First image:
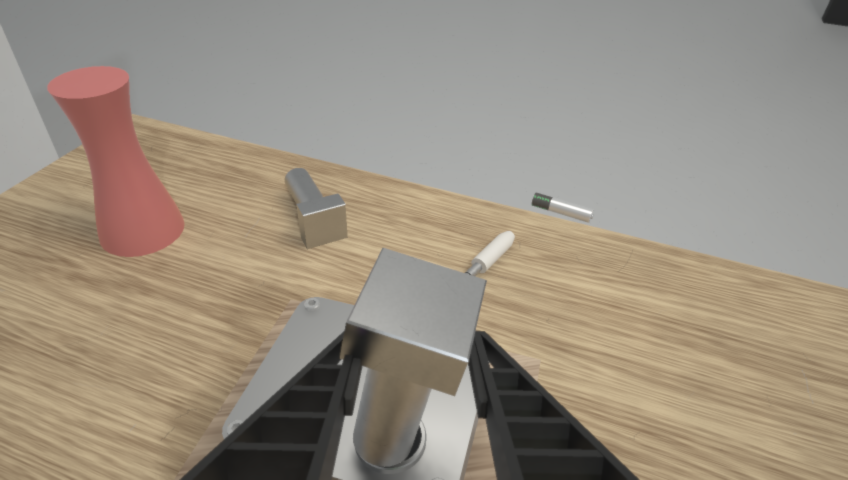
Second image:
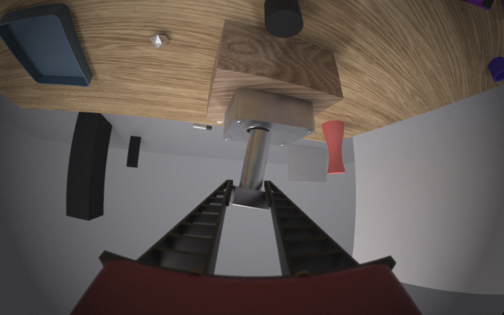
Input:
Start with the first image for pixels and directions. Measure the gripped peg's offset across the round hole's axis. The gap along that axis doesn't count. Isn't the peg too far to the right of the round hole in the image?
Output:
No
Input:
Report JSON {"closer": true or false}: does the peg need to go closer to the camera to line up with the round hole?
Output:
{"closer": false}
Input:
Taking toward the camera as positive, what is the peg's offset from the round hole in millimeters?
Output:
2.7 mm
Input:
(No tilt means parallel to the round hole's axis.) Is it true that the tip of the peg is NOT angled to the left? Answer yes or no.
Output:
no
